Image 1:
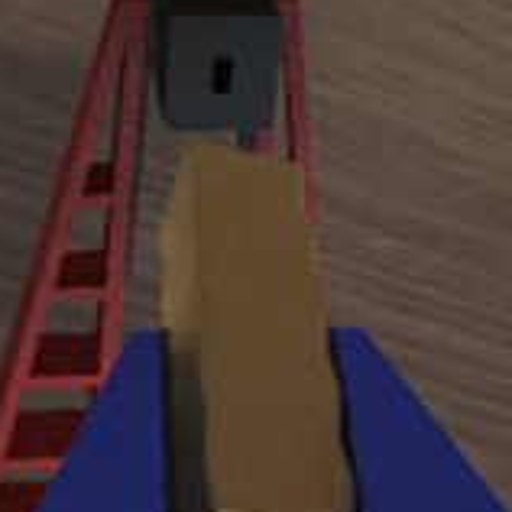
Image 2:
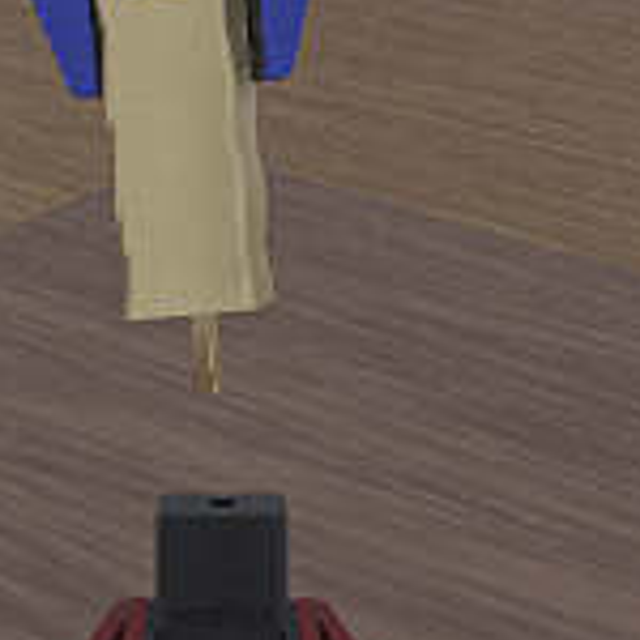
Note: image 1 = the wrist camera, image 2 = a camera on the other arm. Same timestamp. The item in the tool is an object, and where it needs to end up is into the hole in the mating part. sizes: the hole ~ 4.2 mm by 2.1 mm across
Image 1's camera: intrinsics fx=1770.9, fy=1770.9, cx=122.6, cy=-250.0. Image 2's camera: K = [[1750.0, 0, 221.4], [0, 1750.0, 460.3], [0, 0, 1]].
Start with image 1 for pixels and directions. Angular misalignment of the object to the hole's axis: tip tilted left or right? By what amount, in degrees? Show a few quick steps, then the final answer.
Tip at (226, 157)
30 mm back along its center line: (249, 392)
If it were straight, that would be at (287, 386)
The difference has a component of 38.2 px left
At about 13.02 px/mm, that's 38.2 / 13.02 = 2.9 mm
Its rear end leans asin(2.9 / 30) = 6° that way, so its tip points right
So: Right, 6°

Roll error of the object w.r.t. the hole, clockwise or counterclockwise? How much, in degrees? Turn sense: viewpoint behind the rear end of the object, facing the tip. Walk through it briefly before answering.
Across its tip, its midline runs from (218, 155) to (234, 159)
Matched to the hole, that would run from (218, 157) to (235, 157)
So it's rolled about 11° clockwise
So: Clockwise, 11°

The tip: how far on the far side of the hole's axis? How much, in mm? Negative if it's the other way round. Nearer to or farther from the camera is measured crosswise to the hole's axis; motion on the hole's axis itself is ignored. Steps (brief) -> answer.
Image 1: tip at (226, 157), hole at (222, 74)
Image 2: tip at (210, 391), hole at (221, 503)
Let g be the gap along the axis, d the offset away from image 1's camera, and s the offset to the right in image 1
s ≈ -1.7 mm
In image 1 it looks 7.3 mm out along the axis: 0.55 g + 0.83 d + 0.01 s = 7.3
In image 2 it looks 9.3 mm out along the axis: 0.99 g - 0.15 d + 0.05 s = 9.3
Solving: g = 9.8 mm, d = 2.3 mm
So: 2.3

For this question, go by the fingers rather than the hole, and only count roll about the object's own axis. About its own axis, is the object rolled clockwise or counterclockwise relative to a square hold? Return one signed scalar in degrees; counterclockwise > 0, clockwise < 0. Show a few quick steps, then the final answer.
Across its tip, its midline runs from (218, 155) to (234, 159)
Square in the fingers, that would run from (218, 157) to (235, 157)
So it's rolled about 16° clockwise
So: -16
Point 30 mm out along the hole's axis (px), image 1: (278, 275)
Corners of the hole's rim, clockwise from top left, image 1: (213, 56), (234, 56), (231, 93), (210, 93)
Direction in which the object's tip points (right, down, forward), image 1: [0.00, -0.39, 0.92]
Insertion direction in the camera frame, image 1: [-0.10, -0.37, 0.92]
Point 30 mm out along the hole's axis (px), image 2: (221, 148)
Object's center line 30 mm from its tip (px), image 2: (174, 25)
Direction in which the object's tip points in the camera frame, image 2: [0.10, 0.98, 0.15]
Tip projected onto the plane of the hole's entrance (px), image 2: (210, 507)
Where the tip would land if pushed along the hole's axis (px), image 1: (211, 98)
